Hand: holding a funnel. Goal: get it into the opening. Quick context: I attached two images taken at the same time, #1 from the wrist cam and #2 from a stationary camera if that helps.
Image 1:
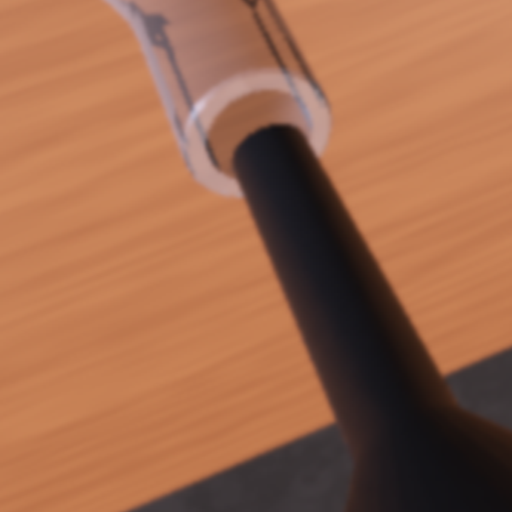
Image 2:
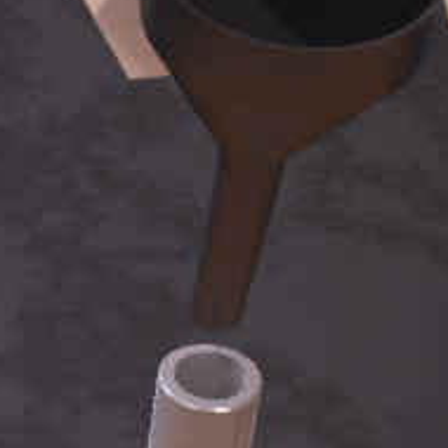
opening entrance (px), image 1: (259, 135)
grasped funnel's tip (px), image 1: (269, 153)
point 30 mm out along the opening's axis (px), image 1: (350, 333)
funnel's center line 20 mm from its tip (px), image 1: (346, 310)
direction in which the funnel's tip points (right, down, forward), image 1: [-0.42, -0.59, 0.69]
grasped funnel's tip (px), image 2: (215, 313)
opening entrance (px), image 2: (210, 375)
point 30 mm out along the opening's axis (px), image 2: (236, 212)
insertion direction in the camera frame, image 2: [0.00, 0.72, 0.69]
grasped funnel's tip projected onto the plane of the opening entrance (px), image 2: (208, 357)
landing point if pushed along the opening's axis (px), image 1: (246, 104)

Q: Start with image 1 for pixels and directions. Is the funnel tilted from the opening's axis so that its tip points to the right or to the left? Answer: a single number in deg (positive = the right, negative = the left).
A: -0.9

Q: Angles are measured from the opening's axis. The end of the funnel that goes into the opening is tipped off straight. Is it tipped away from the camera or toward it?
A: toward

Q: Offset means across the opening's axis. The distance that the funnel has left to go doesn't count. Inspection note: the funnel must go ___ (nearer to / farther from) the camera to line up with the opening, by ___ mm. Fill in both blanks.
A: Farther from, 4.2 mm

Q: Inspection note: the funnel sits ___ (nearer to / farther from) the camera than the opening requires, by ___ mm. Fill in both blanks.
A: Nearer to, 4.2 mm

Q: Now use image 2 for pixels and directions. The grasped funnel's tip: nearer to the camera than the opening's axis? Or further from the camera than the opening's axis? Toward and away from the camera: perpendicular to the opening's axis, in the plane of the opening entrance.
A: further

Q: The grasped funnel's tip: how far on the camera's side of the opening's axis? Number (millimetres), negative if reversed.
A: -4.2

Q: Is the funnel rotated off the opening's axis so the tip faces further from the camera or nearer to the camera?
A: further
